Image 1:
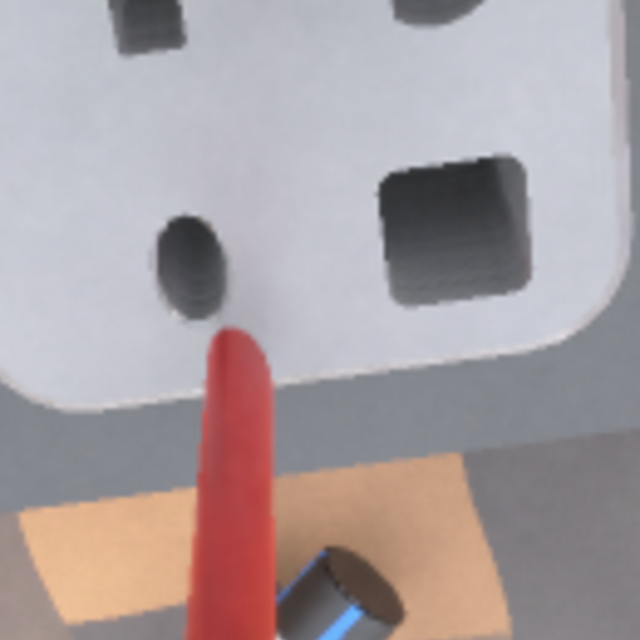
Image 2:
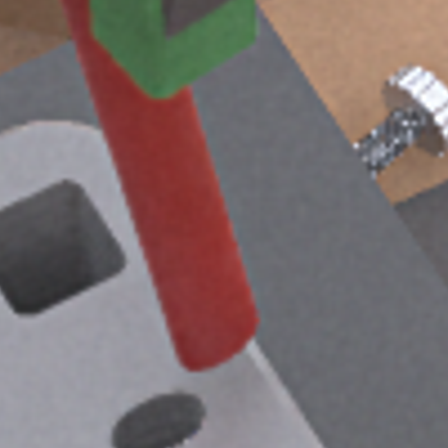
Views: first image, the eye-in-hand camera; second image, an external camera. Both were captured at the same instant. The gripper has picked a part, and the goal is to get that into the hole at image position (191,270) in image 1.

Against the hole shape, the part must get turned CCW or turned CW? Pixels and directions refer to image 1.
CW
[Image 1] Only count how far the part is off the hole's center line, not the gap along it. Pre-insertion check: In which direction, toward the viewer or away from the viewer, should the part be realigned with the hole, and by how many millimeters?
Toward the viewer, 7.0 mm
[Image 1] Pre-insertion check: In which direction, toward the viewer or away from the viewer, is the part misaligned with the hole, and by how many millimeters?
Away from the viewer, 7.0 mm
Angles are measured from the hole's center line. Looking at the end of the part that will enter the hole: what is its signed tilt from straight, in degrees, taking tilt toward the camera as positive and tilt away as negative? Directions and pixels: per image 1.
-6°
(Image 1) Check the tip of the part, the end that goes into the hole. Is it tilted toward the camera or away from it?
Away from it
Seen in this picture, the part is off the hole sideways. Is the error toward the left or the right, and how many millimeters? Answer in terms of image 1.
Toward the right, 3.9 mm
